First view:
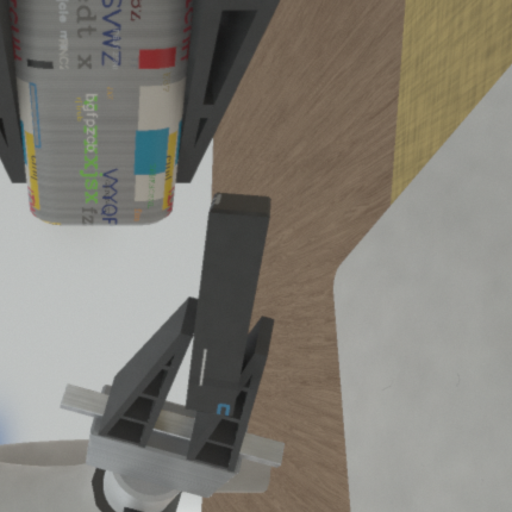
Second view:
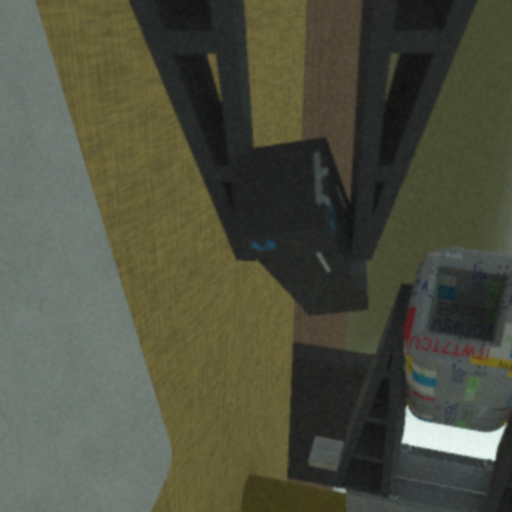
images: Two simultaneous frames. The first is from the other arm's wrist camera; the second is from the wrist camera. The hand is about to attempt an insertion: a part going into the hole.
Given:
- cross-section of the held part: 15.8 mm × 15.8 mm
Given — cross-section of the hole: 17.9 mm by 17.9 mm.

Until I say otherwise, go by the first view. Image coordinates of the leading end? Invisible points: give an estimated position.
x=241, y=202
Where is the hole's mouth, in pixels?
x=115, y=194
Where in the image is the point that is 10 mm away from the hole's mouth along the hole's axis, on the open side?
x=115, y=228
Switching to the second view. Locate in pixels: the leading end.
x=337, y=282
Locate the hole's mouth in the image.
x=466, y=301
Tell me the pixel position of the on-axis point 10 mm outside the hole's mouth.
x=469, y=284
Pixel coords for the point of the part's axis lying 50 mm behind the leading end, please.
x=301, y=221
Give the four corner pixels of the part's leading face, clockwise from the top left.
x=309, y=258, x=362, y=252, x=365, y=307, x=312, y=312
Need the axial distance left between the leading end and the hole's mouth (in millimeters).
1.7 mm
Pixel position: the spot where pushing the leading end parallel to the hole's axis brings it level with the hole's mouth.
x=338, y=285
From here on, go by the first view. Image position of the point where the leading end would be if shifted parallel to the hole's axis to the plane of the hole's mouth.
x=242, y=196
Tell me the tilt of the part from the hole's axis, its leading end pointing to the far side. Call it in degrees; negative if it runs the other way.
10.2
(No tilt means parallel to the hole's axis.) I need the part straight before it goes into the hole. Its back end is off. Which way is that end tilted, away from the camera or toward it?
Toward the camera.
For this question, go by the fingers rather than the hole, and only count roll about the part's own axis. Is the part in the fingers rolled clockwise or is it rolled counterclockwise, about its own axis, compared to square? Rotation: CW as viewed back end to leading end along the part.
Counterclockwise
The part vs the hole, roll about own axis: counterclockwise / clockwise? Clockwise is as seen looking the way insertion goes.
Counterclockwise
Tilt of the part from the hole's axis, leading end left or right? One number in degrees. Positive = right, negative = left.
-1.3
